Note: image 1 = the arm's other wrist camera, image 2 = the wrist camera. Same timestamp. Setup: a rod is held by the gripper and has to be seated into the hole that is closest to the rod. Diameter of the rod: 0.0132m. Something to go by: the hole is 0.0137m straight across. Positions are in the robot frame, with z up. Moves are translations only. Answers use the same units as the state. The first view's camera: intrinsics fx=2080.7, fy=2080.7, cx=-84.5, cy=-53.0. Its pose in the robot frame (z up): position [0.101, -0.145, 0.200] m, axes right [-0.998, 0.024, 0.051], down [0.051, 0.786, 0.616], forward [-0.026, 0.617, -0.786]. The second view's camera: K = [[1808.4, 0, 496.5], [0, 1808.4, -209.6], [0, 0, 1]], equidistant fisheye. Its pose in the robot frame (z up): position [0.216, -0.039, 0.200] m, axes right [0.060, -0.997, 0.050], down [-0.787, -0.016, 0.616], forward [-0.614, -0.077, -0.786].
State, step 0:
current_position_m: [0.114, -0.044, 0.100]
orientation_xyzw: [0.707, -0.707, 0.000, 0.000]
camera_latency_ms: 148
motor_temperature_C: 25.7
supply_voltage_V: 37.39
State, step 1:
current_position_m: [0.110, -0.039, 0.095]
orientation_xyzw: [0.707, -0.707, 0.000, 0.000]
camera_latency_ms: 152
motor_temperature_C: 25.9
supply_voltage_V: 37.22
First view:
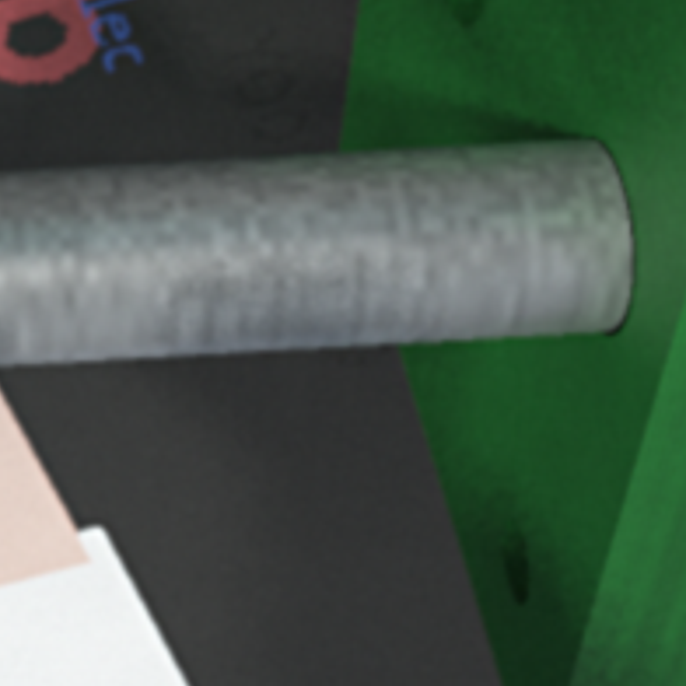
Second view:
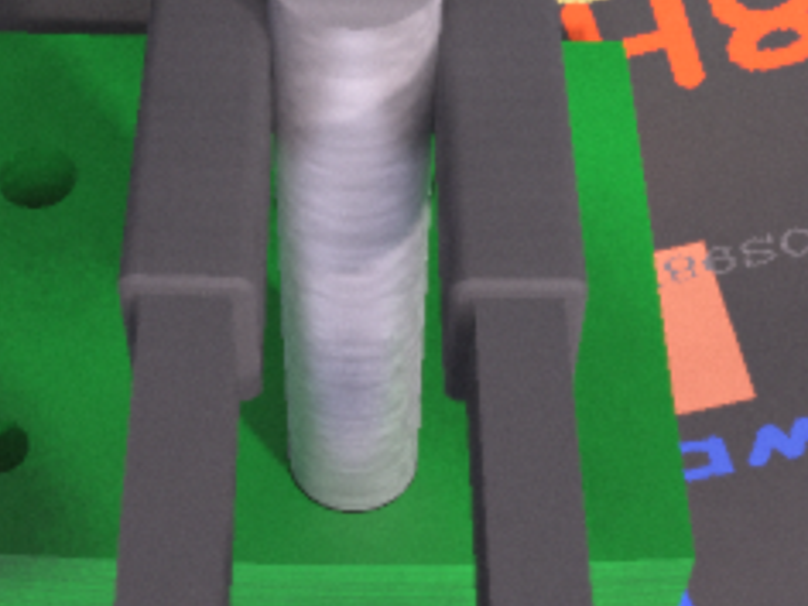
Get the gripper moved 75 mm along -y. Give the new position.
[0.110, -0.114, 0.095]
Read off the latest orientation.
[0.707, -0.707, 0.000, 0.000]
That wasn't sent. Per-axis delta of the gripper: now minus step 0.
[-0.004, 0.005, -0.005]
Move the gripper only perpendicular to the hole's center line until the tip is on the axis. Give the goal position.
[0.110, -0.039, 0.095]
